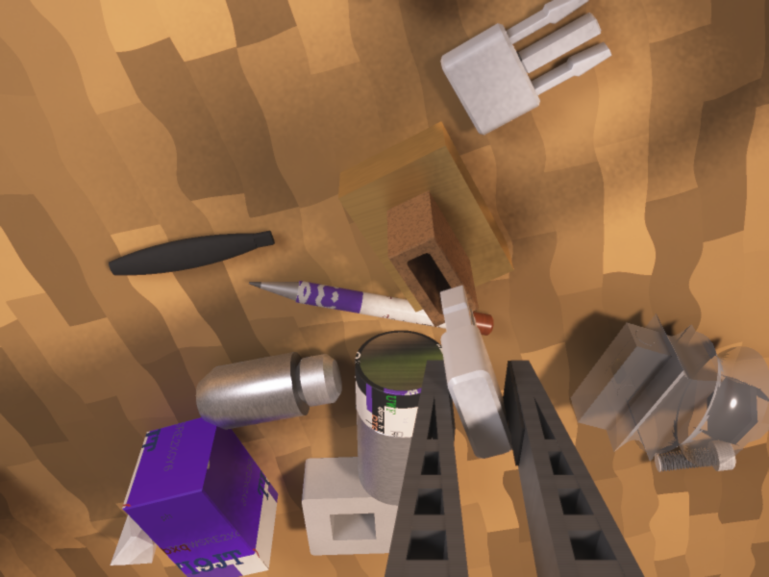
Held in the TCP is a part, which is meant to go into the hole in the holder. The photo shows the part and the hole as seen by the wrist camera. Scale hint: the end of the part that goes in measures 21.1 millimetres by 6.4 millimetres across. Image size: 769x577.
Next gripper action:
Swing the part's tail end 7 degrees away from the camera, pivoting on its tip. Twist it 9 degrees counterclockwise, as seen from its tail end. Shift the part 6.2 mm left and 2.8 mm toward the camera. Then slide it straight in.

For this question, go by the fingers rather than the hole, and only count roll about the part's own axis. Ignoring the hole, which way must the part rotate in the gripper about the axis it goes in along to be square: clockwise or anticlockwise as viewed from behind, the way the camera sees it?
clockwise

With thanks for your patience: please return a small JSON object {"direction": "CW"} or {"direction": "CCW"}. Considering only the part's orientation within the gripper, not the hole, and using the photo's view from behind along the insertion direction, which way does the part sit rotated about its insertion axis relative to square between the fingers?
{"direction": "CCW"}

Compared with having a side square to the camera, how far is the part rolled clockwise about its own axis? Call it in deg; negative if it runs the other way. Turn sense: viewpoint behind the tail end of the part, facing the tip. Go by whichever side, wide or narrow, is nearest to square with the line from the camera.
-7

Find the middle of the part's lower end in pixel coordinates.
(461, 316)

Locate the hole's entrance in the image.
(434, 284)

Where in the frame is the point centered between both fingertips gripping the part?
(476, 379)

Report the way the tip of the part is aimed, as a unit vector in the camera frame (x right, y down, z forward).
[-0.02, -0.51, 0.86]

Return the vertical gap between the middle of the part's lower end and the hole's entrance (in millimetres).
12.0

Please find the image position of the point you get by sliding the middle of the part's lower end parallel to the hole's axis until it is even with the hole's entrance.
(457, 289)
